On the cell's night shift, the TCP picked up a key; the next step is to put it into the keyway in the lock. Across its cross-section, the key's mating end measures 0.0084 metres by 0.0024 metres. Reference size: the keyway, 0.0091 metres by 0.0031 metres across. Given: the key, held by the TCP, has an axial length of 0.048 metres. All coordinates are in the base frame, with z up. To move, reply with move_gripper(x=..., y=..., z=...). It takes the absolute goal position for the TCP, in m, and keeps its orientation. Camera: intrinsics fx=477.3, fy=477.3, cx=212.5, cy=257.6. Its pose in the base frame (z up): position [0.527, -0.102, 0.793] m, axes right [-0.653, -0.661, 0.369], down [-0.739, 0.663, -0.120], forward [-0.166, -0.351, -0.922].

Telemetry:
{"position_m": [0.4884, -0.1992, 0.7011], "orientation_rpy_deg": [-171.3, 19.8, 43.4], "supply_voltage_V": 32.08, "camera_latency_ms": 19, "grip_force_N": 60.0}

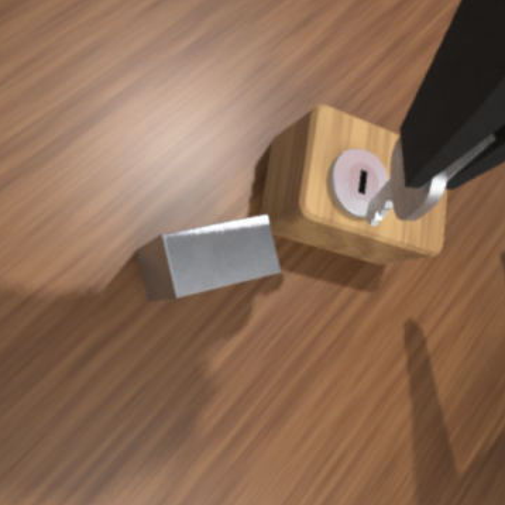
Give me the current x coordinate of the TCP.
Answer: 0.4884 m

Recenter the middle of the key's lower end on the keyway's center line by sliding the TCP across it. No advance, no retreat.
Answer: move_gripper(x=0.4965, y=-0.2124, z=0.7011)
